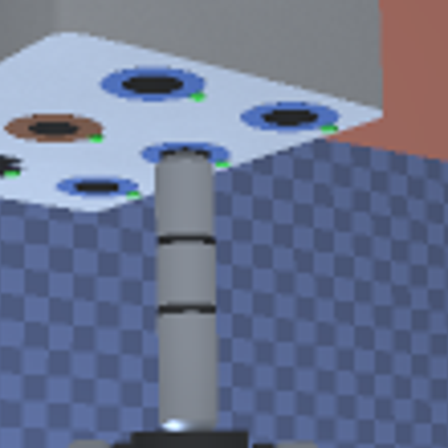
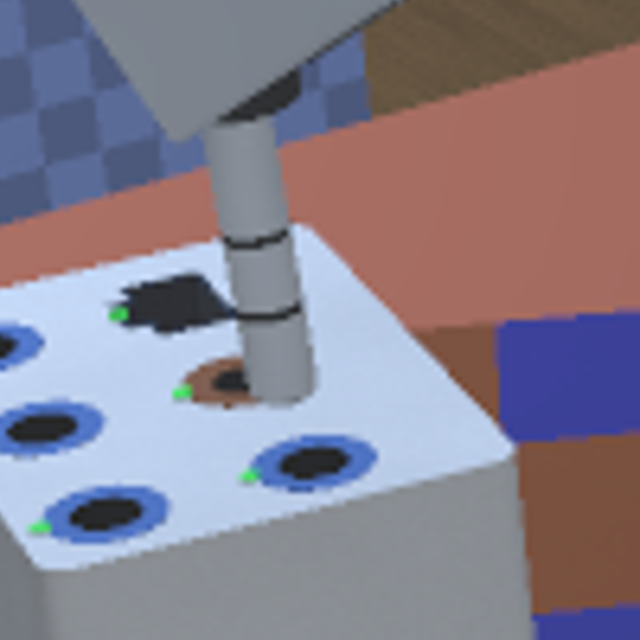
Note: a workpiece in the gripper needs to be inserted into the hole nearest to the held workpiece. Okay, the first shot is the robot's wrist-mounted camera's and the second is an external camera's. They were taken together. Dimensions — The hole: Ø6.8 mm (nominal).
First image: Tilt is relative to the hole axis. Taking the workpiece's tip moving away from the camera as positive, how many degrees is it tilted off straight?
-3°

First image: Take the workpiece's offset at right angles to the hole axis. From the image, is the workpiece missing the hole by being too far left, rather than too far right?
No

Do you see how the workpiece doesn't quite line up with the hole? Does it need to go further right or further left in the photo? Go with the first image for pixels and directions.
It needs to go further left.

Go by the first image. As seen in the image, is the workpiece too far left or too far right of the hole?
Too far right
